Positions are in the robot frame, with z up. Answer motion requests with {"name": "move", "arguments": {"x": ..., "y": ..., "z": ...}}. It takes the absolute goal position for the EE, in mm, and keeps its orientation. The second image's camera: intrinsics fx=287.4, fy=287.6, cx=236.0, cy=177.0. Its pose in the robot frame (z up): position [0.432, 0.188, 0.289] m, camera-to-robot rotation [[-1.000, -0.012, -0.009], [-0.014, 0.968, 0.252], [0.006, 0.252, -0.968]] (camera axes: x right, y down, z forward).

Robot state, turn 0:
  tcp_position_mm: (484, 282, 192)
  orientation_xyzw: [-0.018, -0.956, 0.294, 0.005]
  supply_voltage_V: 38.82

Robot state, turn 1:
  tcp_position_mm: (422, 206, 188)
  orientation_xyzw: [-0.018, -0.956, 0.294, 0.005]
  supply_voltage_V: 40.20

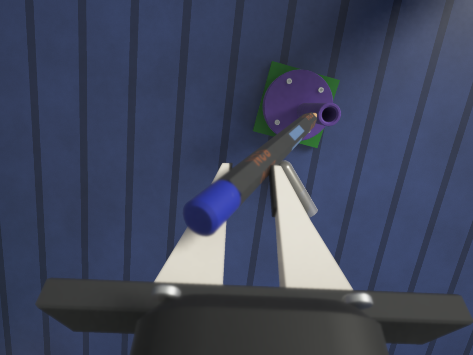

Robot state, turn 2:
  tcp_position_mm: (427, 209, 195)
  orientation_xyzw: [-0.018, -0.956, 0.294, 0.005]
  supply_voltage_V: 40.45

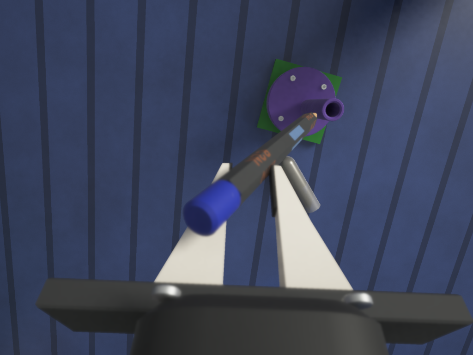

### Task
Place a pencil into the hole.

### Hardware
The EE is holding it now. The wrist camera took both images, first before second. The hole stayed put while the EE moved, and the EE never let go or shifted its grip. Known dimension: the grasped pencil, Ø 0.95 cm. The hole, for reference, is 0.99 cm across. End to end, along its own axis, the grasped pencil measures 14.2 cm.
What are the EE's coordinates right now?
(427, 209, 195)
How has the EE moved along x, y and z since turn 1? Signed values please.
(5, 3, 7)
